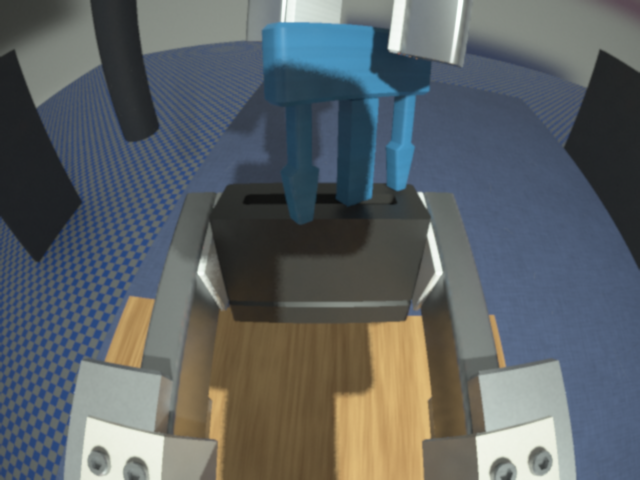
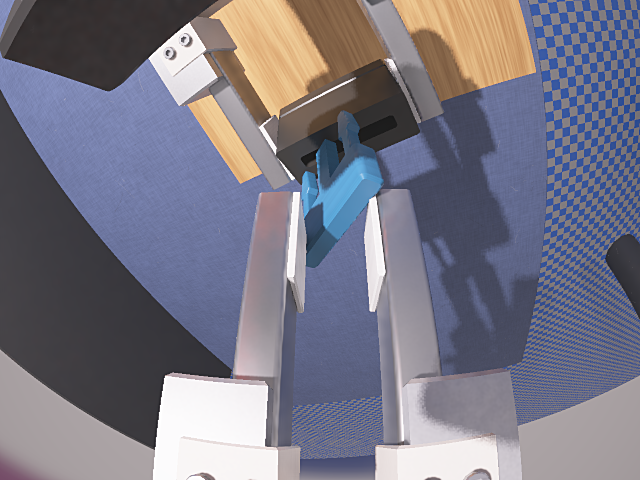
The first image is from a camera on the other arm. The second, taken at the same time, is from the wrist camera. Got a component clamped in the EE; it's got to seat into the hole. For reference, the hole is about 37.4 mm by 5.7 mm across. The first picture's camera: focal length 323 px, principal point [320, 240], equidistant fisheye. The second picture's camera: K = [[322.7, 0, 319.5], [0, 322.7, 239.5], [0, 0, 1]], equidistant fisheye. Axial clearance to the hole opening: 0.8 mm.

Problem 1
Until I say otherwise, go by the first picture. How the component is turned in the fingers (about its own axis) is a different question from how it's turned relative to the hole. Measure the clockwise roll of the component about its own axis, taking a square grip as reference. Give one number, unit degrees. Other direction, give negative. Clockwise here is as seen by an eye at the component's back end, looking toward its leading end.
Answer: 29

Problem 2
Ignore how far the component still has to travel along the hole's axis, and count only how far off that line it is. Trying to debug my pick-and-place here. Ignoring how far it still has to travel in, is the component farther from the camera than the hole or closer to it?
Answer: Closer

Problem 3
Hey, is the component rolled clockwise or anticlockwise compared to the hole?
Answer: Anticlockwise

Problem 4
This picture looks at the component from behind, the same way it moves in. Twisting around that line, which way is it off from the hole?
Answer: Counterclockwise.

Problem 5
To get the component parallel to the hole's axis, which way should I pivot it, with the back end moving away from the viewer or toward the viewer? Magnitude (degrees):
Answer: 0 degrees
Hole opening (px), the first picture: [319, 198]
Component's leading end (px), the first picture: [353, 200]
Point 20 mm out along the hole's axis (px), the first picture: [319, 116]
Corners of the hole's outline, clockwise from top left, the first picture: [245, 194], [394, 194], [398, 204], [241, 204]
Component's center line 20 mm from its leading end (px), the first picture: [358, 116]
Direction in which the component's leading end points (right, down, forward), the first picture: [0.00, 0.82, 0.57]
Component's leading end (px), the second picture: [325, 147]
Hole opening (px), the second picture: [348, 141]
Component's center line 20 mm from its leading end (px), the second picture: [330, 184]
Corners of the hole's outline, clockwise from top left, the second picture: [299, 158], [392, 114], [398, 126], [307, 168]
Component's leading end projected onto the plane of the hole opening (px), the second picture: [325, 146]
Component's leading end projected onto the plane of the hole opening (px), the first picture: [353, 203]
